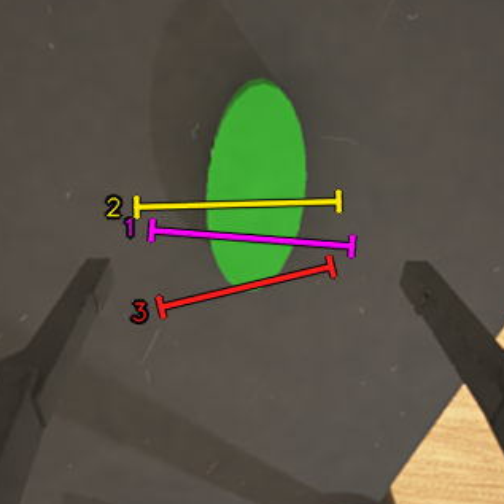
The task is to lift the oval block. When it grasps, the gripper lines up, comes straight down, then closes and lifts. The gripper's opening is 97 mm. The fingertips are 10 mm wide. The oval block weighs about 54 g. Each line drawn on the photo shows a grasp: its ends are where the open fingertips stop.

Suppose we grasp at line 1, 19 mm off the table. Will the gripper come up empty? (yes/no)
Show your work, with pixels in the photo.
Open fingertips: [151, 230] and [351, 246]
Way in: clear.
Between the pads: nothing. They close 2 mm short of it.
Answer: yes
